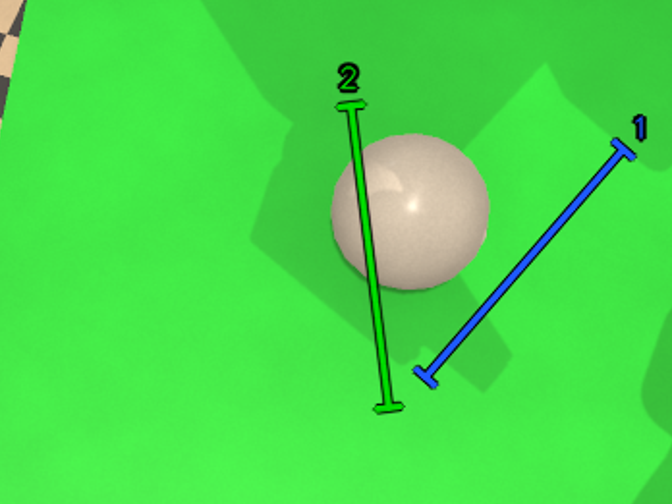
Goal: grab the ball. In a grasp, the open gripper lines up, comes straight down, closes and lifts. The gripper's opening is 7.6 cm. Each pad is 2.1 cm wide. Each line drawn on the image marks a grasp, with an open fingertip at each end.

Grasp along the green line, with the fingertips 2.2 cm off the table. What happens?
It's held firmly, and lifts cleanly.
